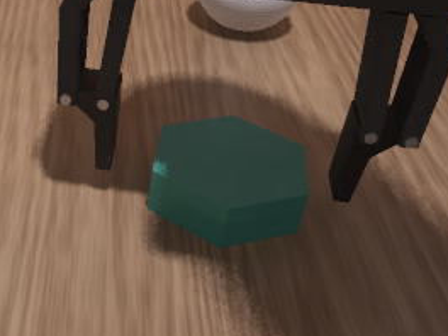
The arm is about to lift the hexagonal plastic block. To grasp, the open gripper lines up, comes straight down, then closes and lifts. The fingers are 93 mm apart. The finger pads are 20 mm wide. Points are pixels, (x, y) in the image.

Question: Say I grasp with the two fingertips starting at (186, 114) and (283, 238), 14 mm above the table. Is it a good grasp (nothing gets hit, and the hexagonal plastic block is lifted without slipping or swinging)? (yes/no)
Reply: yes
